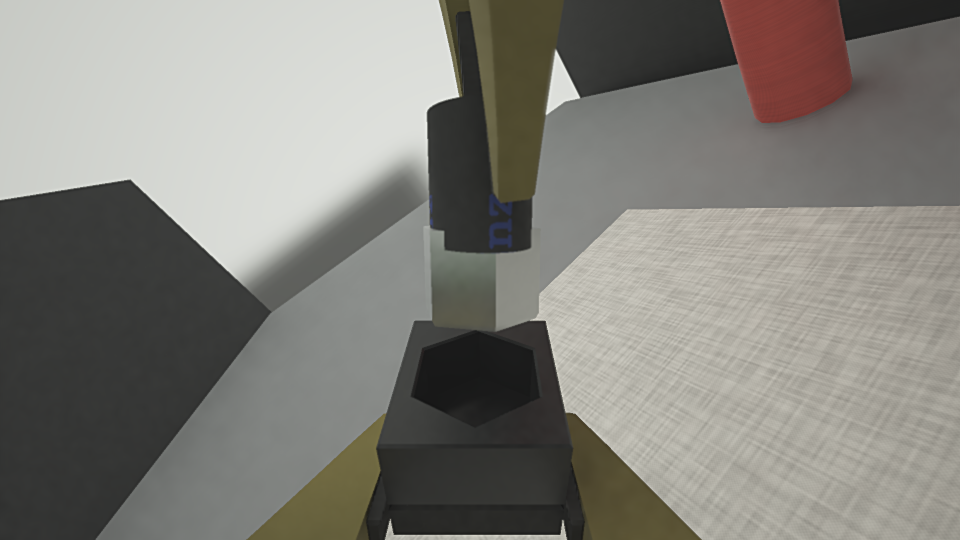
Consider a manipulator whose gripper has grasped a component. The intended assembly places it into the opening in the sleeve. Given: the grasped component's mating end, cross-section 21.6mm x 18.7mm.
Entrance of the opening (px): [477, 370]
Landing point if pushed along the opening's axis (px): [480, 349]
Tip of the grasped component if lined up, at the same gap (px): [477, 333]
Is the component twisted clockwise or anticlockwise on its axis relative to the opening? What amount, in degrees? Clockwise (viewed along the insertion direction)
Anticlockwise, 15°
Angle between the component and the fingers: 18°
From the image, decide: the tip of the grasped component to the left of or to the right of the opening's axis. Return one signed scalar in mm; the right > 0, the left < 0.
1
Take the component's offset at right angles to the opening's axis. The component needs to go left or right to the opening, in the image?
Left
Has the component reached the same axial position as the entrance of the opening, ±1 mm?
No
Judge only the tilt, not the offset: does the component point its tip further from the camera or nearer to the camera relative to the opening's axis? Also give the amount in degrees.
Nearer, 17°
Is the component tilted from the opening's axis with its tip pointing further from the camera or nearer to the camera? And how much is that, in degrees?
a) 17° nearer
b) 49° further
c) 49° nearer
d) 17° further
a
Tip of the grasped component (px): [480, 314]
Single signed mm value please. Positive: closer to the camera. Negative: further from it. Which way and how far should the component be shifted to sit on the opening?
6
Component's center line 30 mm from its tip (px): [479, 143]
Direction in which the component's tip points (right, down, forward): [0.00, 0.98, 0.19]
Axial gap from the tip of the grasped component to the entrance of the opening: 8 mm
